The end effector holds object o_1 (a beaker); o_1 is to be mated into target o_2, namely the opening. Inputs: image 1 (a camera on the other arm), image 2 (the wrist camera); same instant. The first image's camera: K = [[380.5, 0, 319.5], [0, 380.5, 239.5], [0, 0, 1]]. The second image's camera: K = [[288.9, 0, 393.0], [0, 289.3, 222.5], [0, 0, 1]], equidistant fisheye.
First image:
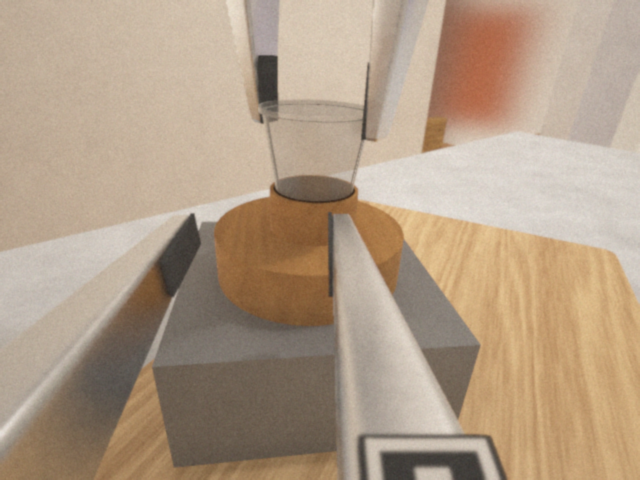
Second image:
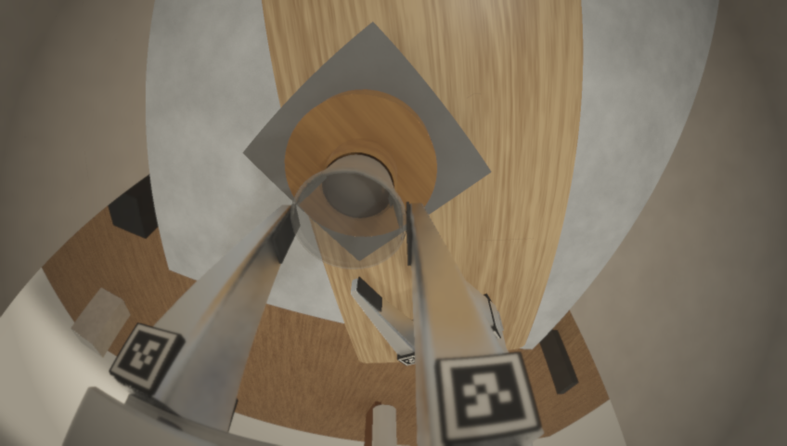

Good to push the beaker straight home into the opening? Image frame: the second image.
Yes. It's lined up and straight, so guide it straight in.
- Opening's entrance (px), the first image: (314, 188)
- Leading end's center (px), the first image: (314, 187)
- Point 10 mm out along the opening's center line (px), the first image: (315, 167)
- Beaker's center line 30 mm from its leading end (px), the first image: (316, 120)
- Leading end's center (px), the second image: (357, 187)
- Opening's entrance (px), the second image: (357, 186)
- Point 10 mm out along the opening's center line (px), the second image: (355, 195)
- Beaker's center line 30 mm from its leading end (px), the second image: (349, 217)
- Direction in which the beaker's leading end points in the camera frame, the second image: [0.01, -0.54, 0.84]
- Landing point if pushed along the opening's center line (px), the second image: (357, 186)
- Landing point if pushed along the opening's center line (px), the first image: (314, 188)
